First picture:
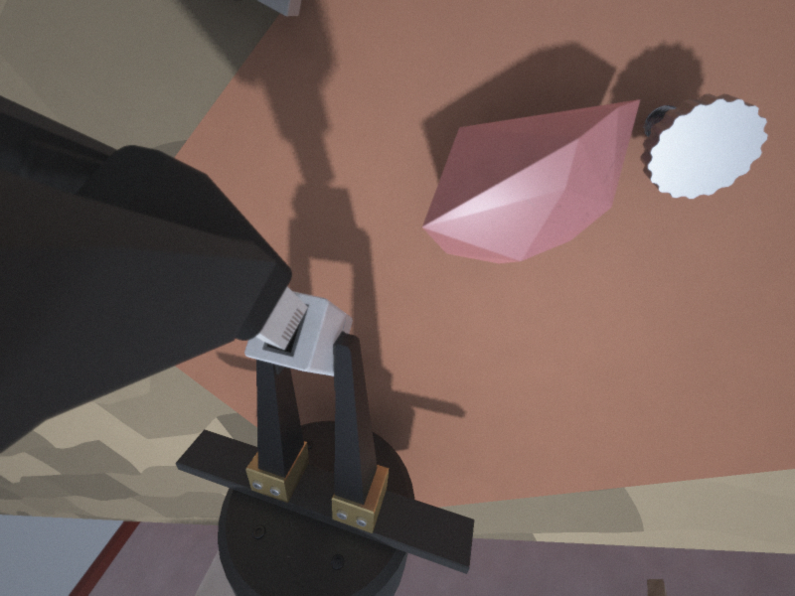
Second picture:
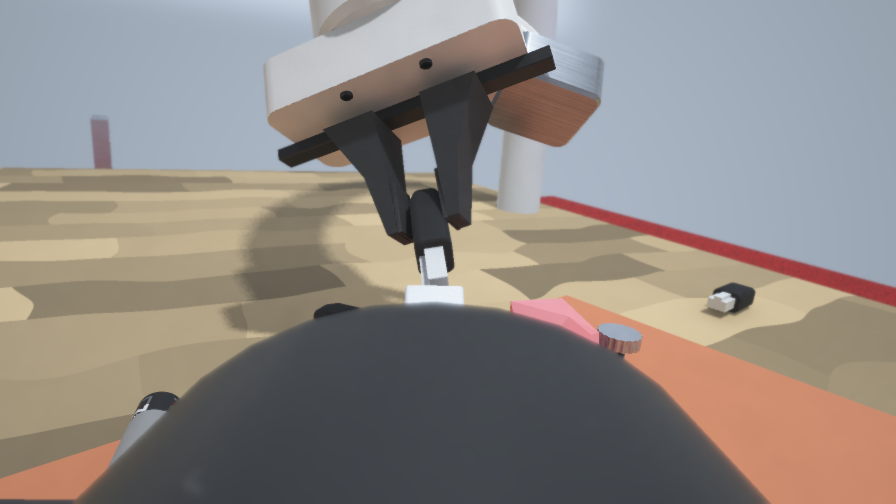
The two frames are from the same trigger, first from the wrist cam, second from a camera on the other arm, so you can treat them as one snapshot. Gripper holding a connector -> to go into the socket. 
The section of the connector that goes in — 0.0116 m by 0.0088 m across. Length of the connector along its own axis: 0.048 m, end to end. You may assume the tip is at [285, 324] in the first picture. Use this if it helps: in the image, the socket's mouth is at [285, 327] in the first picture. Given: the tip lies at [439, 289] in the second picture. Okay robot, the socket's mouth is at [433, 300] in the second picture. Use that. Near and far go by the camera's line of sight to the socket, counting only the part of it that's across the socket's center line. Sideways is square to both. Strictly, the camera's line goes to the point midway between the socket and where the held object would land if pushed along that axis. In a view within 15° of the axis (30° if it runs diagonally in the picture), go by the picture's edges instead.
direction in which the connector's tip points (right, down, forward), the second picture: [0.13, 0.68, -0.73]
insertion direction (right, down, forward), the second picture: [0.03, 0.80, -0.60]
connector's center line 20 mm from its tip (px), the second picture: [433, 249]
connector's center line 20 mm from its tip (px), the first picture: [238, 286]
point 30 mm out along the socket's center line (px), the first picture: [211, 296]
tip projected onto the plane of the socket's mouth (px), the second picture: [439, 301]
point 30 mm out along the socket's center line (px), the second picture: [432, 230]
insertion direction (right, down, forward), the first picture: [0.15, 0.26, 0.95]
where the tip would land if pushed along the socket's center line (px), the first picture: [294, 327]

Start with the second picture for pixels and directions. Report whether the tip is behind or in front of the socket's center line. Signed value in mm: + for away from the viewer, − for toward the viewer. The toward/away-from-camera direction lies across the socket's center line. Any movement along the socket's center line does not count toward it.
0

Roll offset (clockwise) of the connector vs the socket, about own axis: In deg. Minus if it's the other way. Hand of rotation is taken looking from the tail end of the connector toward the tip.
8

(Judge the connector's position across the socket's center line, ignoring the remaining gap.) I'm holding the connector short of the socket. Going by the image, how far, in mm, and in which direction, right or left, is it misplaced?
2 mm, right

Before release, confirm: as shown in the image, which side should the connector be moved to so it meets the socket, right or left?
Left

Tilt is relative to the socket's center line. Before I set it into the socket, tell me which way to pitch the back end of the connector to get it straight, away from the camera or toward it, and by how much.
Toward the camera by 10°

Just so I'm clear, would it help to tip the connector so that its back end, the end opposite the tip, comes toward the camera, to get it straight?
Yes

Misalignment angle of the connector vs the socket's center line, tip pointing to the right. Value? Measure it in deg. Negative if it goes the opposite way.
6

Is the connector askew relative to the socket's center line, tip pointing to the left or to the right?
right

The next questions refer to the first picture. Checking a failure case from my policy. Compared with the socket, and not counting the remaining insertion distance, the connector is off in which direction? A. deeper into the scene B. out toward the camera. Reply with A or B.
B

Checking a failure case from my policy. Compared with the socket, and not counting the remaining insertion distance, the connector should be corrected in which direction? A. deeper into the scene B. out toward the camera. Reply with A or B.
A
